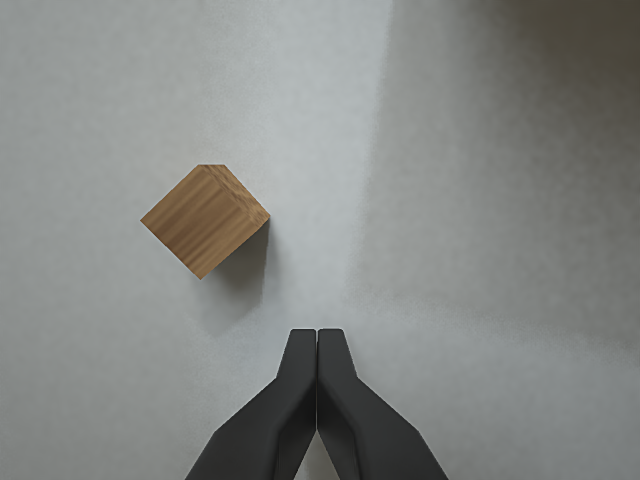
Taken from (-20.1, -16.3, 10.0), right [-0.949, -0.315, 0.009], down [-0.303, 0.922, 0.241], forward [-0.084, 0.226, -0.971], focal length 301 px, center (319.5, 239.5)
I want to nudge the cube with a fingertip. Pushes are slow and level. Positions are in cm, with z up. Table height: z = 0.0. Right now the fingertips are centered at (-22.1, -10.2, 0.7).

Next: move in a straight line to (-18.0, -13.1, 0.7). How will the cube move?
It slides, and turns clockwise by about 40° (seen from above).

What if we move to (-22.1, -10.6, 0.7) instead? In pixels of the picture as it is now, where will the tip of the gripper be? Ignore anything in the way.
(320, 343)

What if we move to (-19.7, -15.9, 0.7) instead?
(299, 172)
